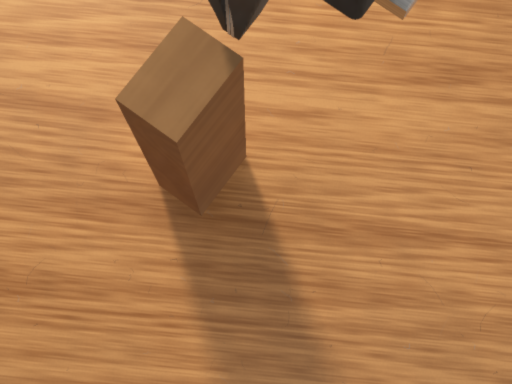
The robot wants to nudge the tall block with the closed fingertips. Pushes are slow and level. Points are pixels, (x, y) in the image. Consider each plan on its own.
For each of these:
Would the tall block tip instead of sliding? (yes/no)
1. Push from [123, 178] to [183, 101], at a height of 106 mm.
yes
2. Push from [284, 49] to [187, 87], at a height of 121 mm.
yes
